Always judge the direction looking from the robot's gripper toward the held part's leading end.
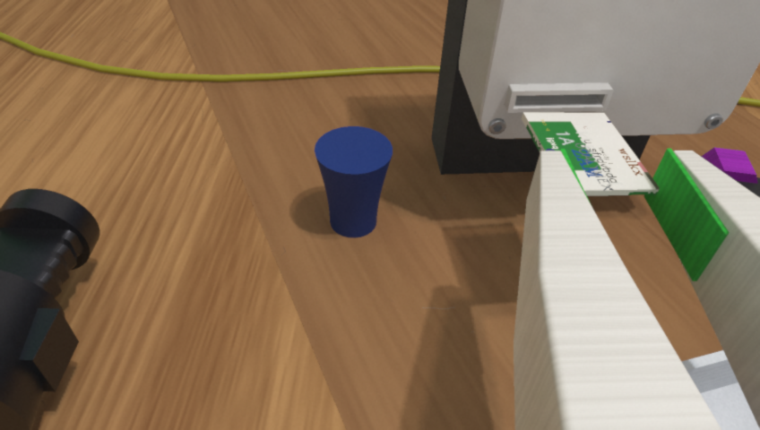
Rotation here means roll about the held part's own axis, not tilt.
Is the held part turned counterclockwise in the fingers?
No
